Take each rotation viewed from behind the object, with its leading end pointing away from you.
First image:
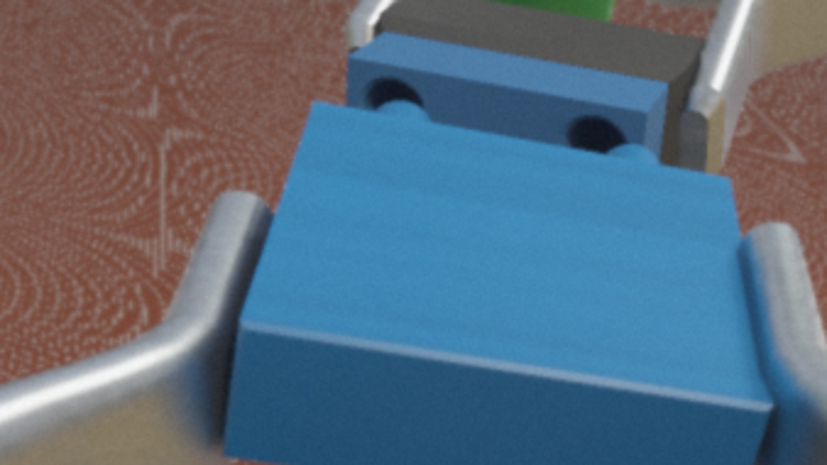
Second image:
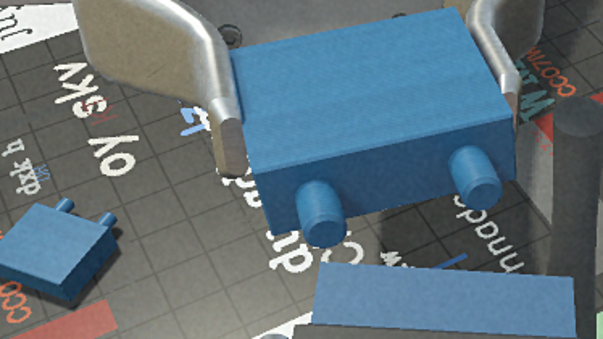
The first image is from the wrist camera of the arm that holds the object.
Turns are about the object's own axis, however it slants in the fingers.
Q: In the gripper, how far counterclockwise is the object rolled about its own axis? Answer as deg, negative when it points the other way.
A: -8
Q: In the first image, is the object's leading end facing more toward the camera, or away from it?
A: Away
